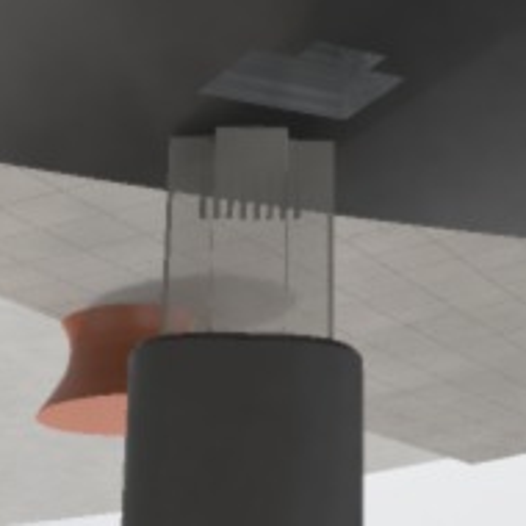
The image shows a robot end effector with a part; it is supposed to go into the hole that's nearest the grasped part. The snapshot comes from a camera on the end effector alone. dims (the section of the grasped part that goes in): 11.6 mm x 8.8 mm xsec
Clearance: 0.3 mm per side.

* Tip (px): [251, 153]
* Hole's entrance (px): [302, 85]
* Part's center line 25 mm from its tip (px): [243, 492]
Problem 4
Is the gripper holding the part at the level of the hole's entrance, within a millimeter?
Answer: Yes
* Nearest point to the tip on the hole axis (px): [303, 96]
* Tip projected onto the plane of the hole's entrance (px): [250, 144]
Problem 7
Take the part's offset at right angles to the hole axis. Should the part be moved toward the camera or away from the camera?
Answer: toward the camera
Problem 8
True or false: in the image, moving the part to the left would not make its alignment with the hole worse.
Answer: False
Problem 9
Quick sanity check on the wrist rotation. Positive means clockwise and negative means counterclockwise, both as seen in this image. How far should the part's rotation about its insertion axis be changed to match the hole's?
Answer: 32°
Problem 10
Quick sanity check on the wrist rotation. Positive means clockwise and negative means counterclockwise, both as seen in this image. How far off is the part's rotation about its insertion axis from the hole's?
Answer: -32°
